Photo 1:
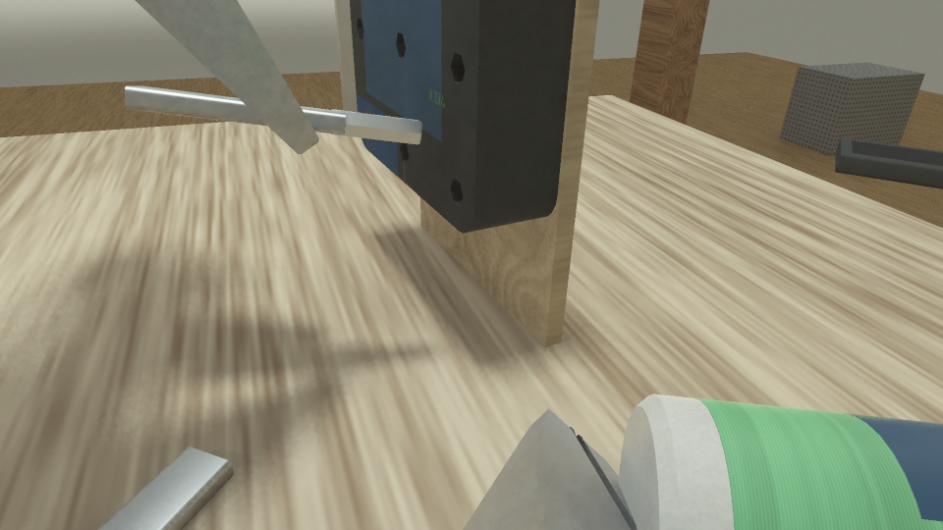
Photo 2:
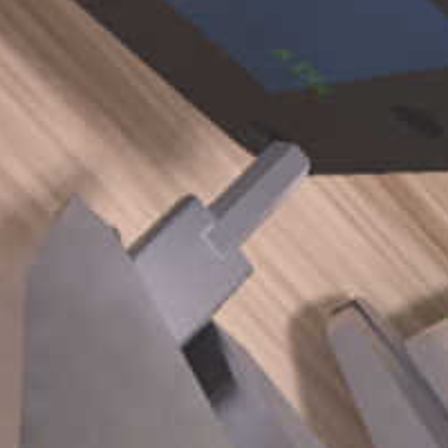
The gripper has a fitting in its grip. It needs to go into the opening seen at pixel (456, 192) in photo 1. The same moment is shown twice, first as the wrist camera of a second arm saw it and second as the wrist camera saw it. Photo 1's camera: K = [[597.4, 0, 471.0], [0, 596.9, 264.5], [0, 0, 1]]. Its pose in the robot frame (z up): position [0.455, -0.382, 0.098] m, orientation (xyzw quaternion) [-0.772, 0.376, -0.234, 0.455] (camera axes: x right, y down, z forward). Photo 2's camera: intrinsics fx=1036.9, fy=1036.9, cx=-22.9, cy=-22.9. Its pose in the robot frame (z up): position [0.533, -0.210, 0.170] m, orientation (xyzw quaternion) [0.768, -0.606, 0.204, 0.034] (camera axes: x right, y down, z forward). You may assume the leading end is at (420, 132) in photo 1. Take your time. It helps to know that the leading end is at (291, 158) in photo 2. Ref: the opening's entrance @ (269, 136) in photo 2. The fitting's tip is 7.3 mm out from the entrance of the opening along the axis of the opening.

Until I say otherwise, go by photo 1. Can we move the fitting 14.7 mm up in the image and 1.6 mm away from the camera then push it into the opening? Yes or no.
No. That move goes the wrong way. Tilt the fitting's tail end 14° down in the image and 15° towards the camera, pivoting on its leading end. Twist it 10° clockwise, as seen from its tail end. Move the fitting 14.7 mm down in the image and 1.6 mm away from the camera. Then slide it straight in.

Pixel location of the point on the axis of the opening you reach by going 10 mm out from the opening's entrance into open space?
(417, 199)

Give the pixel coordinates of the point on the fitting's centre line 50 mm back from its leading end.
(181, 102)

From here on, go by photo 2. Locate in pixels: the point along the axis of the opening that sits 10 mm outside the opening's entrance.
(237, 193)

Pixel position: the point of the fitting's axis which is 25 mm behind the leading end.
(172, 279)

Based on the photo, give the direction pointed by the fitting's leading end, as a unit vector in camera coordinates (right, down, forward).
[0.71, -0.46, 0.53]

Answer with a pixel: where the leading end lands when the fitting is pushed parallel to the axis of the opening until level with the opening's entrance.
(317, 112)

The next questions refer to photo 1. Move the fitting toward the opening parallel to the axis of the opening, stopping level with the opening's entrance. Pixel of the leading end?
(450, 129)

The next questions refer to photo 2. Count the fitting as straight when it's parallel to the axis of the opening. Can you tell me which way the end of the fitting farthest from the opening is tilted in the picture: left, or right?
Left

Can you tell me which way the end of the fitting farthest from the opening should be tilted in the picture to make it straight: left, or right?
Right
